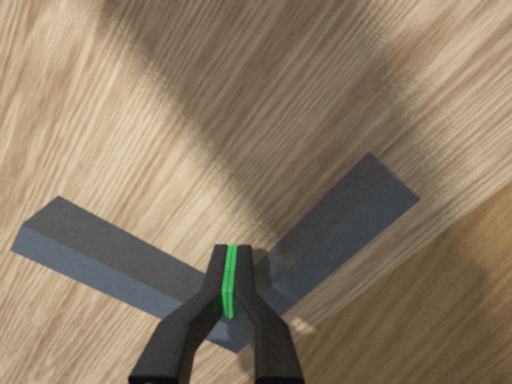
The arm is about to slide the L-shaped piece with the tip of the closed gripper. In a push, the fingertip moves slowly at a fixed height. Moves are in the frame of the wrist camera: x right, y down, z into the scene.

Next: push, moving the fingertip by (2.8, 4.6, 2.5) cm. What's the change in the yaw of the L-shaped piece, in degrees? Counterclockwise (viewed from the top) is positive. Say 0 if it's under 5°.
-17

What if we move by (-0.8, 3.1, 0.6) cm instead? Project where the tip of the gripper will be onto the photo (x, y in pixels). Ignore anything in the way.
(218, 314)

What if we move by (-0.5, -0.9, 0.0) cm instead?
(222, 240)
